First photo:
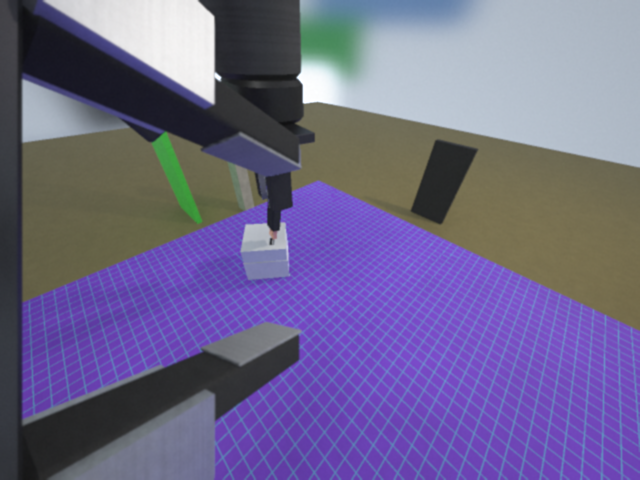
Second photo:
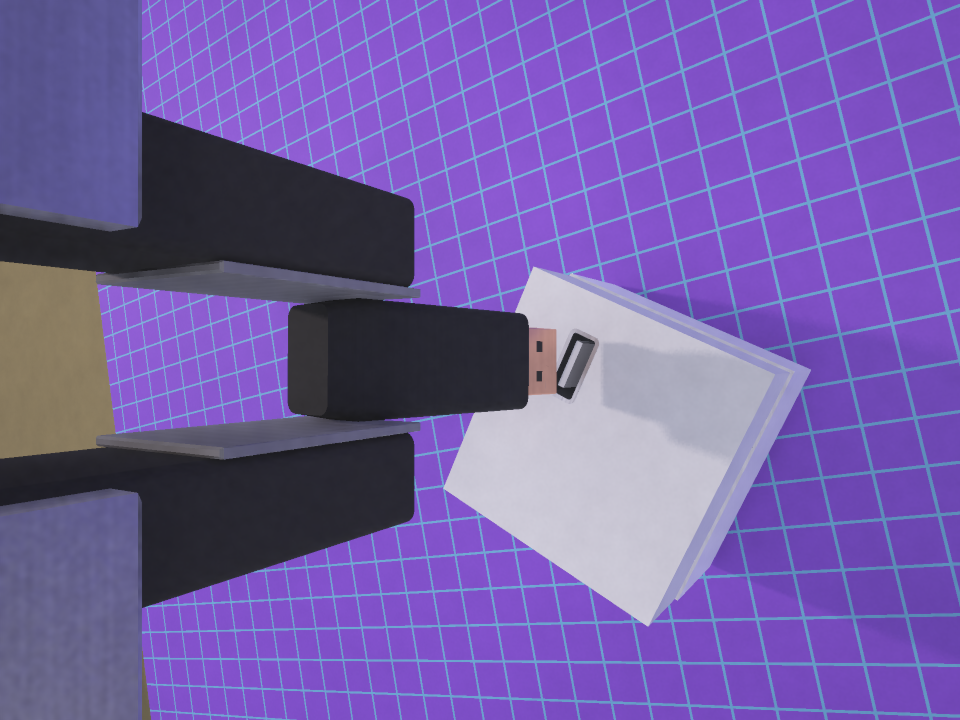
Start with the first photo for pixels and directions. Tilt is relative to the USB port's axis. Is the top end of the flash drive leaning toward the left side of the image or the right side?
Right side

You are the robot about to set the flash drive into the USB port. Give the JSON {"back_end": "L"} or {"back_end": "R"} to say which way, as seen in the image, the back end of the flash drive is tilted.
{"back_end": "R"}

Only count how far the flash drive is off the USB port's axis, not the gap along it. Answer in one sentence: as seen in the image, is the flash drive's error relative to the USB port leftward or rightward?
Its error is rightward.

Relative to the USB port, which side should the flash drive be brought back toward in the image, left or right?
Left

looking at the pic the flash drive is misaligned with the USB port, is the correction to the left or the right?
to the left

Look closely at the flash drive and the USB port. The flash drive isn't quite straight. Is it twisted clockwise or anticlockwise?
anticlockwise

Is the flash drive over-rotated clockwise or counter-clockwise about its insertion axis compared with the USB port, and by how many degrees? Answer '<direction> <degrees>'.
counter-clockwise 25

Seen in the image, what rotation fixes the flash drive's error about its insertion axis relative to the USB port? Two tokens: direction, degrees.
clockwise 25

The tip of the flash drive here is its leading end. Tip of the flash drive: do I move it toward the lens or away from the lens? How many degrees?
Away from the lens, 3°

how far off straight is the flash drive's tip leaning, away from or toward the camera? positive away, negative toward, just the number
-3°

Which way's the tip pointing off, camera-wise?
Toward the camera.
